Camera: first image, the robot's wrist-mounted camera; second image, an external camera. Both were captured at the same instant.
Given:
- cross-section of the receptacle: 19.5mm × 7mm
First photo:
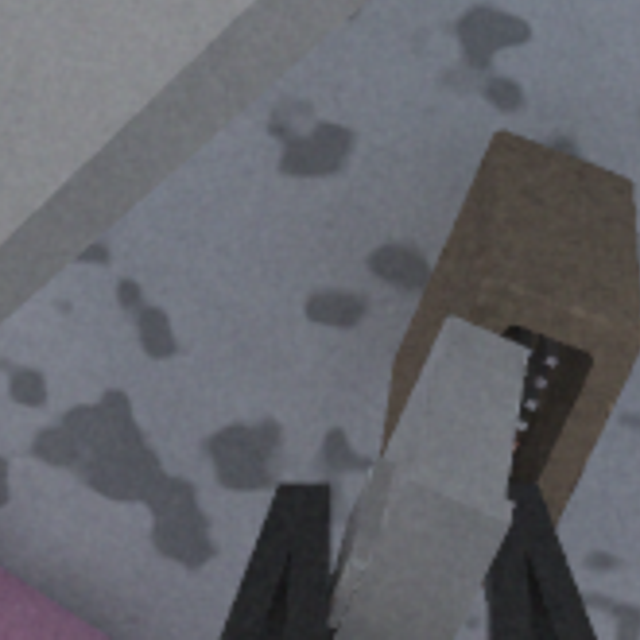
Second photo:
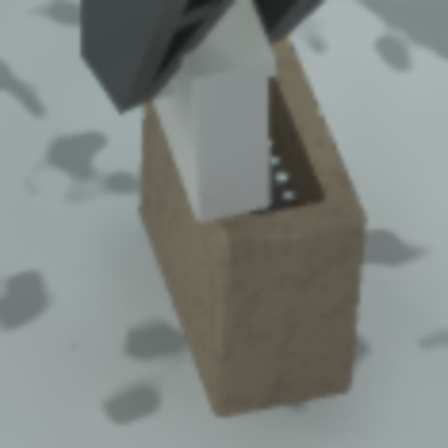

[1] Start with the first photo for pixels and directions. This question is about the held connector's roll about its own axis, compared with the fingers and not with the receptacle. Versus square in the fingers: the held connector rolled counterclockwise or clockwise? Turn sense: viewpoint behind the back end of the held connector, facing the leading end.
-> clockwise
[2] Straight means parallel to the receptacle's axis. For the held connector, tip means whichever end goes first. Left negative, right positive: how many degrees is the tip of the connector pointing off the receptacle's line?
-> 4°
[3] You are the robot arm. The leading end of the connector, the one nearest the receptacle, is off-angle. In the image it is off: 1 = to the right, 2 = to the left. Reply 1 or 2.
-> 1
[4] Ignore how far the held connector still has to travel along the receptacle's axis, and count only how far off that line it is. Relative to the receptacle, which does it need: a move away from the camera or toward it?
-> away
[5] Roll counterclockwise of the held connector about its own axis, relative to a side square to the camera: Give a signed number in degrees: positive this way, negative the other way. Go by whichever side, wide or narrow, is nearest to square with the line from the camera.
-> -11
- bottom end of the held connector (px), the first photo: [442, 430]
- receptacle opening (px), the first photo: [503, 444]
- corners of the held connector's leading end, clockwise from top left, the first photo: [448, 311], [531, 347], [436, 545], [357, 510]
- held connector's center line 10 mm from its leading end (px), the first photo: [422, 521]
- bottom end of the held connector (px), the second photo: [203, 133]
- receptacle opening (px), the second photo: [254, 125]
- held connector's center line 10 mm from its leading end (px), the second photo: [201, 56]
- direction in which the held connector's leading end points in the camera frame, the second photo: [0.06, 0.77, 0.63]
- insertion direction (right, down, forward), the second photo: [0.00, 0.80, 0.60]
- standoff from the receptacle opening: 0.6 mm
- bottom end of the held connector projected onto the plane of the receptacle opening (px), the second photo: [203, 138]
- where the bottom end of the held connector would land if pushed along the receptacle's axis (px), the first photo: [443, 425]
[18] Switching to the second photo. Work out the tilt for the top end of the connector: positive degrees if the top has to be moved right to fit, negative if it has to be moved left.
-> +3°
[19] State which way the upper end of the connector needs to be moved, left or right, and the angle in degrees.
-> Right, 3 degrees
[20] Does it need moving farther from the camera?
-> Yes.
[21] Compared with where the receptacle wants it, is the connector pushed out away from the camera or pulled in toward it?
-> Pulled in
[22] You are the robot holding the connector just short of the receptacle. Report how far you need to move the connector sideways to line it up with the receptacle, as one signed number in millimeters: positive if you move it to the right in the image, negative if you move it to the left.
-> +4.3 mm
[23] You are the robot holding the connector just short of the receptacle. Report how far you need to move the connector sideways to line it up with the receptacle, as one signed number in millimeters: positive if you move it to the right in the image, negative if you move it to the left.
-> +4.3 mm
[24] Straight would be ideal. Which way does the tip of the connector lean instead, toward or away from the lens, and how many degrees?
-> Away from the lens, 3°
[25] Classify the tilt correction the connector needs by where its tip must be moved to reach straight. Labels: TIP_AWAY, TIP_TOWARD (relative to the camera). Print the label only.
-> TIP_TOWARD
